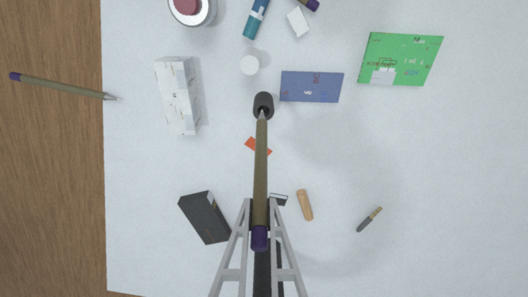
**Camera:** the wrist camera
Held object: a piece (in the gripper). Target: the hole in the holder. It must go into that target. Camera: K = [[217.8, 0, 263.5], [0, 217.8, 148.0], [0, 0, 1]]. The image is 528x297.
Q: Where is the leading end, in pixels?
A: (262, 109)

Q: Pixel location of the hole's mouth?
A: (263, 111)

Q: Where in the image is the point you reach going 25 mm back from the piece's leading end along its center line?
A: (261, 127)

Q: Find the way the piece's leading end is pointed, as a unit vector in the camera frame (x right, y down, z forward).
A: [0.01, -0.75, 0.66]

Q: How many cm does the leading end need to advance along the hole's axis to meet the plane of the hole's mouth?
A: Can't tell exactly from this far: probably 2.9 to 5.6 cm. A closer look would help.

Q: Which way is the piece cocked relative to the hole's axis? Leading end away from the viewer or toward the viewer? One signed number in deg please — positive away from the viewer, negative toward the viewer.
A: -17

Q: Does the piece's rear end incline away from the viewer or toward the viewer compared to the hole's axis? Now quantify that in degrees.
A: away, 17°

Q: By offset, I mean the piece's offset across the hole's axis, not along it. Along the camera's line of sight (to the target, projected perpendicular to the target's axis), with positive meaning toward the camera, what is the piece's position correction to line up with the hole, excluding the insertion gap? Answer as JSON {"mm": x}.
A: {"mm": -19}

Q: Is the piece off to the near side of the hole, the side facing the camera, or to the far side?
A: near
